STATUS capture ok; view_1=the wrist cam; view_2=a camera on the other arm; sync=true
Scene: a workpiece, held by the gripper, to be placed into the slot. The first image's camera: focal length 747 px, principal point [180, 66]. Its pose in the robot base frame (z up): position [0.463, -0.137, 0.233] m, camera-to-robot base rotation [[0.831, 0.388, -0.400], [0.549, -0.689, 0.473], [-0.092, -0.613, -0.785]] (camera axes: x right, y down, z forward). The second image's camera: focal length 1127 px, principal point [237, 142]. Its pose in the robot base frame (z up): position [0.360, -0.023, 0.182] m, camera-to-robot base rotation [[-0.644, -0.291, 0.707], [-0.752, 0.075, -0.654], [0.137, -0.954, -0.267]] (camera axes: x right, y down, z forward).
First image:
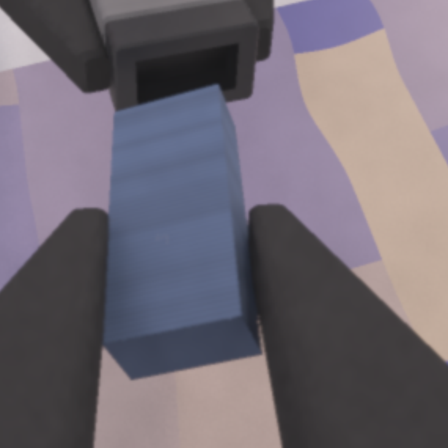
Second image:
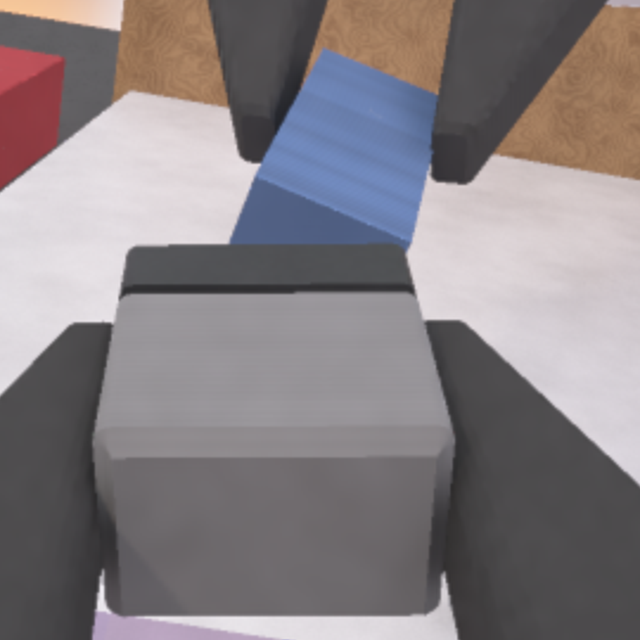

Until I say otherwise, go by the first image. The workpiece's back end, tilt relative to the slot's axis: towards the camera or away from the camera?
Towards
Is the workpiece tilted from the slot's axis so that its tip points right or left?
Right
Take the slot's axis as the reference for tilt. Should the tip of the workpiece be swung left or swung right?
It should be swung left.
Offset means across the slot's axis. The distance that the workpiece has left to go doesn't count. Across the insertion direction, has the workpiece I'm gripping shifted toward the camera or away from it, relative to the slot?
It has shifted toward the camera.
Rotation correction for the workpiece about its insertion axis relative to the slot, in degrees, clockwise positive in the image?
+19
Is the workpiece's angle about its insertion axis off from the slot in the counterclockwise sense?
Yes.
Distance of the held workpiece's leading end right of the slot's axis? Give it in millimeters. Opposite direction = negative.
-4.1
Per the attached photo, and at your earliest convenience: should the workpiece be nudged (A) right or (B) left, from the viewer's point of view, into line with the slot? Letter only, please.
A
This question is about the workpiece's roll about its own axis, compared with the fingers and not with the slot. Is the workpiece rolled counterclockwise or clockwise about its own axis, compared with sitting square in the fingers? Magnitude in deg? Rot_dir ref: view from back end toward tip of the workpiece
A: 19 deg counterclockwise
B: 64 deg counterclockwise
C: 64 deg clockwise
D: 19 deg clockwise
A
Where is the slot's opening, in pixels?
[187, 75]
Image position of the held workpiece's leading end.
[175, 119]
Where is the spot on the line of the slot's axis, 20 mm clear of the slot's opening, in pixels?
[230, 173]
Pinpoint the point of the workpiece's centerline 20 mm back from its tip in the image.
[179, 238]
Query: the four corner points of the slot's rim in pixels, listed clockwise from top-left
[135, 61], [239, 42], [235, 88], [137, 107]
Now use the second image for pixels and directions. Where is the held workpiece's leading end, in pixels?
[316, 246]
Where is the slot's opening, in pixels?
[265, 324]
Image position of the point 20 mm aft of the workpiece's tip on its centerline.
[351, 153]
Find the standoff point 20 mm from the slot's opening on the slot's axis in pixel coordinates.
[261, 210]
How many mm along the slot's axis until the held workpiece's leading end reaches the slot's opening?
10.0 mm
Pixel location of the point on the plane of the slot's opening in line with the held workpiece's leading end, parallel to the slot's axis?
[323, 307]
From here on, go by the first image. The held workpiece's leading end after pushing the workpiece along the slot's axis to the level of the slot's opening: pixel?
[157, 73]
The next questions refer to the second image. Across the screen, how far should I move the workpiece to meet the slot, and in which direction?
4.9 mm to the left
